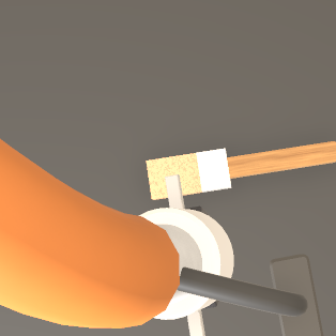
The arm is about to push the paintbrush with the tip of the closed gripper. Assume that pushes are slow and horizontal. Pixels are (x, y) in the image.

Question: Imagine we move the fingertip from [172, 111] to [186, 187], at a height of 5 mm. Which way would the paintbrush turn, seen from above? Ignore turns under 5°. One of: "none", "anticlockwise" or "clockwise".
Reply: anticlockwise
